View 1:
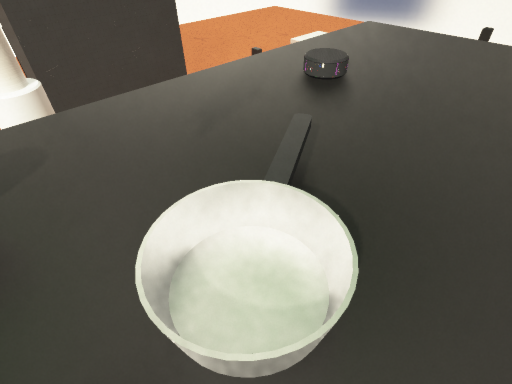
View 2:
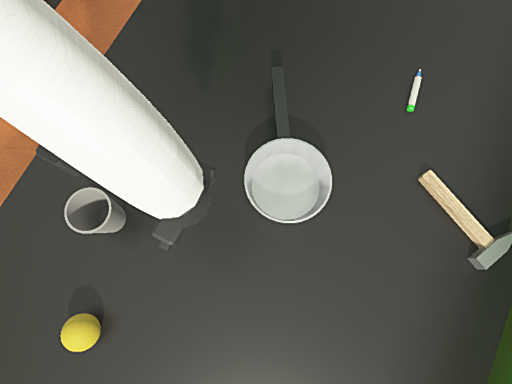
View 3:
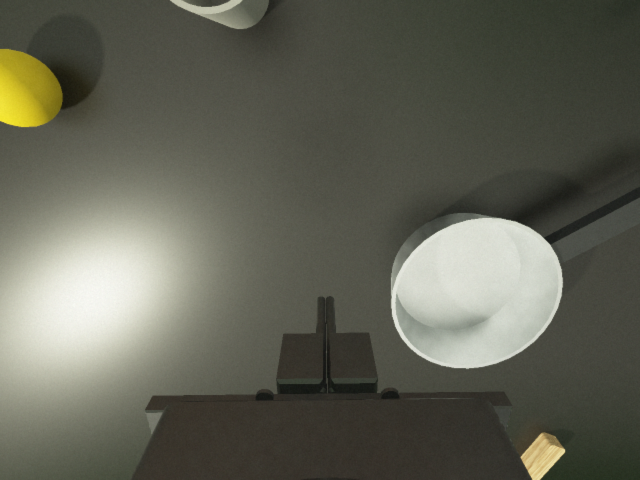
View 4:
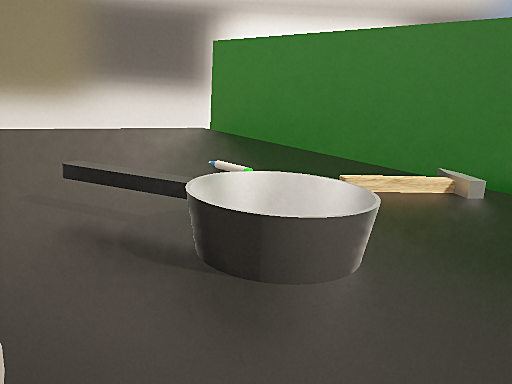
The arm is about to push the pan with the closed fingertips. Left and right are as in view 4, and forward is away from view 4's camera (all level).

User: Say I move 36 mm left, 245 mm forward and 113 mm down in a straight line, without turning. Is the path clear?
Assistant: Yes
